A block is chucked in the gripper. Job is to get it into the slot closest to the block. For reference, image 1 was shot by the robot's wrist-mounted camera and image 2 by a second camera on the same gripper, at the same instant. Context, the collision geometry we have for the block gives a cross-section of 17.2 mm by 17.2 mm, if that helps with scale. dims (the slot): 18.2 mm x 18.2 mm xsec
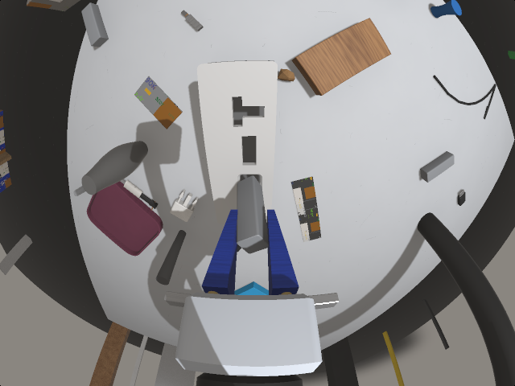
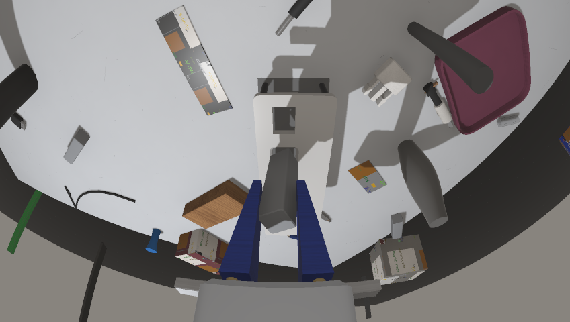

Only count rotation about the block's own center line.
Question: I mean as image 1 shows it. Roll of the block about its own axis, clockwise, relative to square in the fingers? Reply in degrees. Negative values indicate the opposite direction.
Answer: -28
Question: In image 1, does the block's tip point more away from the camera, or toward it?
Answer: away
